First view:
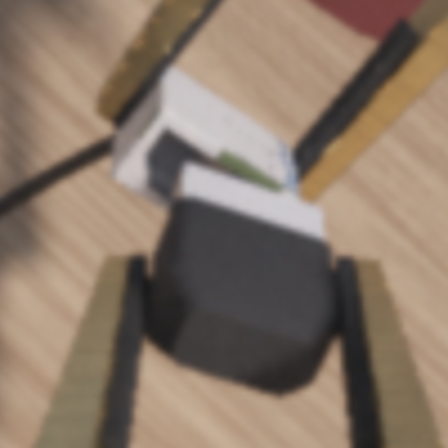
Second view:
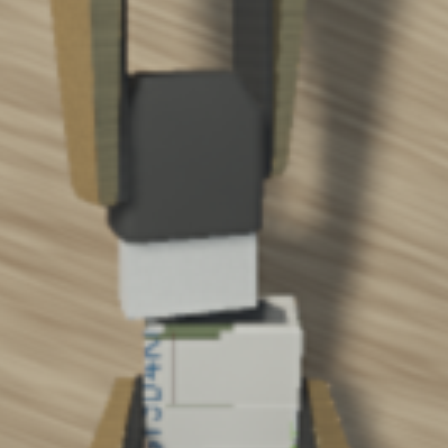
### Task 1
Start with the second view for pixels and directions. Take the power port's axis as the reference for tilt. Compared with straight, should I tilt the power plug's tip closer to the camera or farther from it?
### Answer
Farther from the camera.
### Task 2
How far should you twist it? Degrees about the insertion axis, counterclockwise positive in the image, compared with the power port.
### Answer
-16
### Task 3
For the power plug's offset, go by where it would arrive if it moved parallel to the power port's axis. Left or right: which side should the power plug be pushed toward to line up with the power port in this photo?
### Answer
right
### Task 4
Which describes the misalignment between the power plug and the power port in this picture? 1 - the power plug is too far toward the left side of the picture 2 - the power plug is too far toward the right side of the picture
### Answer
1
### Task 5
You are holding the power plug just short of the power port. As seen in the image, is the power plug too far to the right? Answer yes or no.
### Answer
No
